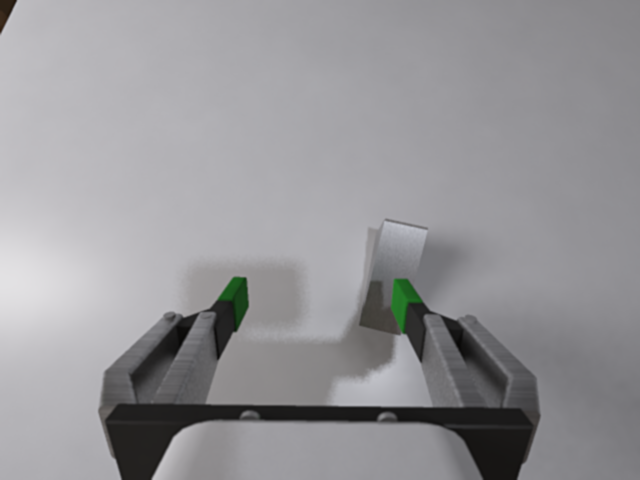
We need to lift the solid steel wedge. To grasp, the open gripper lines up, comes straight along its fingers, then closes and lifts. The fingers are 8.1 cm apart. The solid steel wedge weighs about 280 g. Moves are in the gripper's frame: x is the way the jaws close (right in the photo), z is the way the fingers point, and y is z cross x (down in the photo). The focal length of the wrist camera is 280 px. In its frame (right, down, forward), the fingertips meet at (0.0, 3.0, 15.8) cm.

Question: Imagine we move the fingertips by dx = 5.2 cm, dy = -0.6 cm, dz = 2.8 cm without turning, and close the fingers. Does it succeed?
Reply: No.

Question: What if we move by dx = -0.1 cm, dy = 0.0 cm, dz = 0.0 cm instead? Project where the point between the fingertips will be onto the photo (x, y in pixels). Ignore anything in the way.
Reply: (317, 293)

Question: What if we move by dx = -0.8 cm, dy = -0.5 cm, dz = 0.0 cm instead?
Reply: (306, 284)

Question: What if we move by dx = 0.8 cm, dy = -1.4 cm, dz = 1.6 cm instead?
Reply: (333, 259)

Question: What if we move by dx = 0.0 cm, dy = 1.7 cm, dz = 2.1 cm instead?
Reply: (320, 300)

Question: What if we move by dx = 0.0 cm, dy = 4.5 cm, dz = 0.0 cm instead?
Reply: (319, 359)

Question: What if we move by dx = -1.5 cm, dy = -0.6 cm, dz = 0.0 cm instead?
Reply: (293, 282)

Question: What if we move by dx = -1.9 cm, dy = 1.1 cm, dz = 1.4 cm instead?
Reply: (289, 297)
